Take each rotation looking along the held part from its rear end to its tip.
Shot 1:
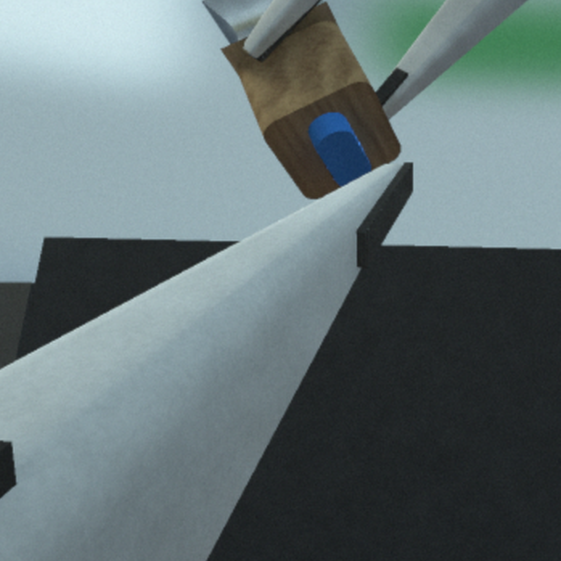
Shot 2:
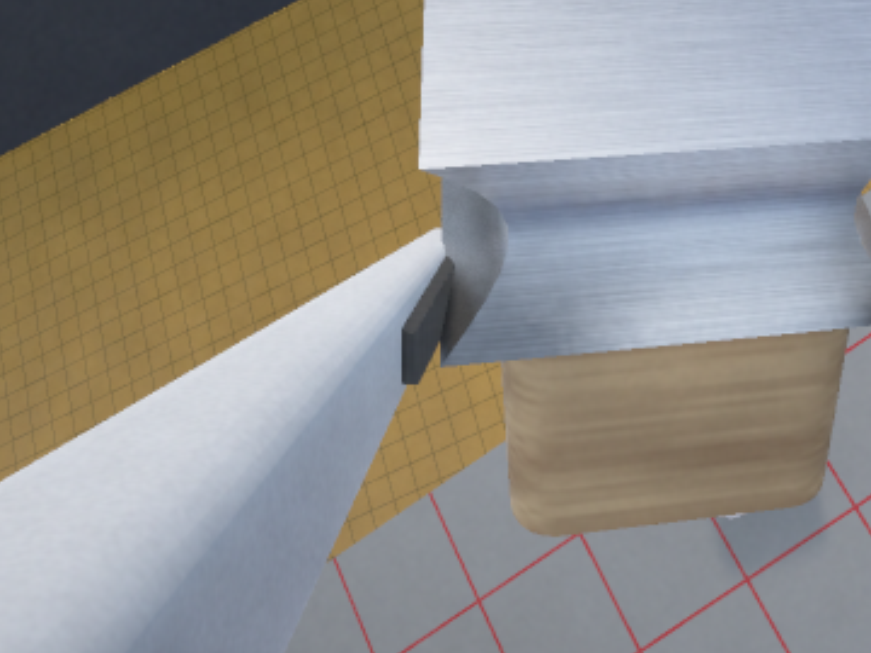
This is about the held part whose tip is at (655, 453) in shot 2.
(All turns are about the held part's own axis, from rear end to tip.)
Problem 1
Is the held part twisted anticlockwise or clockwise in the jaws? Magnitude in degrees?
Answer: anticlockwise, 10.2 degrees

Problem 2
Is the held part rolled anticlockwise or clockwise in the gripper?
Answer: anticlockwise
